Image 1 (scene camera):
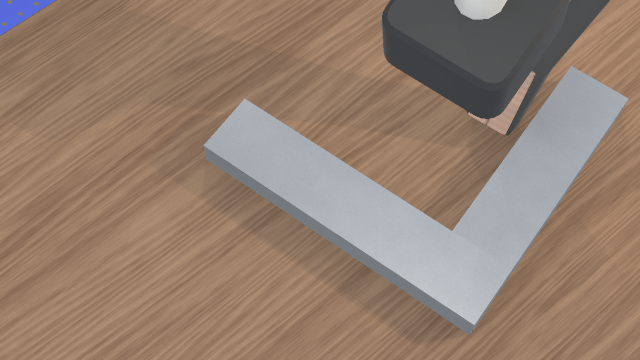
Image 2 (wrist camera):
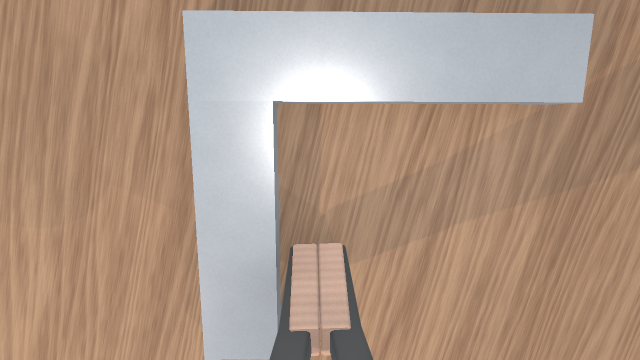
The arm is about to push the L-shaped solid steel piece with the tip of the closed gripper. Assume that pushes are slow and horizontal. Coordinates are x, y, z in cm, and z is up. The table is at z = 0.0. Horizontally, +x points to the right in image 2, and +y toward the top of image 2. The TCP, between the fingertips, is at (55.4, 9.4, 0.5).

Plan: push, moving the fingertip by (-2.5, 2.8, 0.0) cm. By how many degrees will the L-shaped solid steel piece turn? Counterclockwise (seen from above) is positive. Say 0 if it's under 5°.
-18

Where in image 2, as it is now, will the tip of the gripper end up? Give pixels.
(247, 183)

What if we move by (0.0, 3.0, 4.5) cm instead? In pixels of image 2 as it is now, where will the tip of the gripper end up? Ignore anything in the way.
(320, 210)
